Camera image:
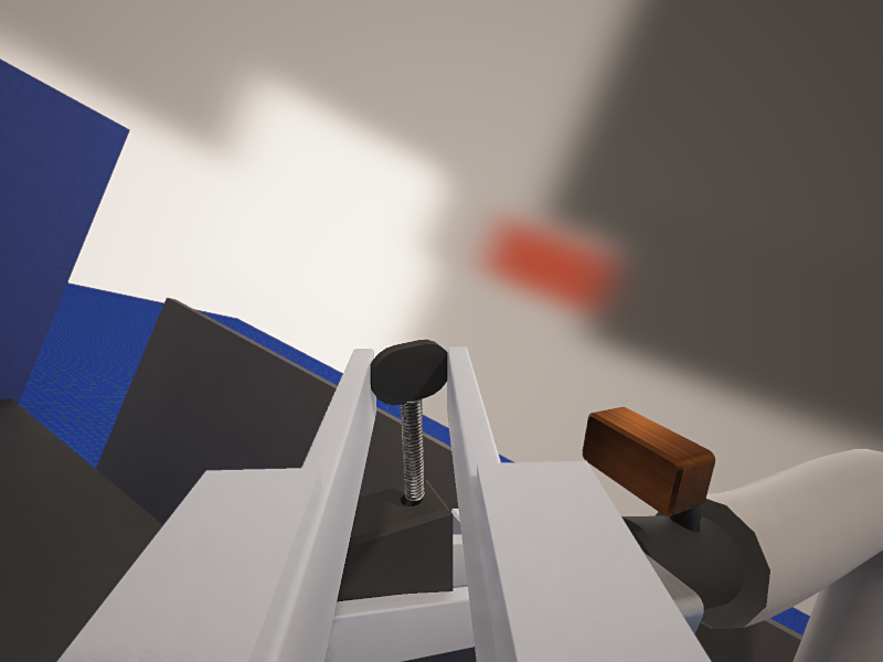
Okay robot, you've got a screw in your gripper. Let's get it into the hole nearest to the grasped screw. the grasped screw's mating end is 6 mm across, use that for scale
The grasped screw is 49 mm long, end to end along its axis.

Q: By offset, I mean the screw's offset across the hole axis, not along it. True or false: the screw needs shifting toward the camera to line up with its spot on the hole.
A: False
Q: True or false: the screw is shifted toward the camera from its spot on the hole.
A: True
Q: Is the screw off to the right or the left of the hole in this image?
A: The right
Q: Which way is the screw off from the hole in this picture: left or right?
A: right
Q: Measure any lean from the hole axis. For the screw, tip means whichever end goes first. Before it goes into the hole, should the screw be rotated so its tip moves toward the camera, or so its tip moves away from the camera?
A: It should be rotated so its tip moves toward the camera.
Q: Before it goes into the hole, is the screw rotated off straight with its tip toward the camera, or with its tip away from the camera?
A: It's rotated with its tip away from the camera.
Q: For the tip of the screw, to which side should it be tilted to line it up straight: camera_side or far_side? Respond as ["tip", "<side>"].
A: ["tip", "camera_side"]
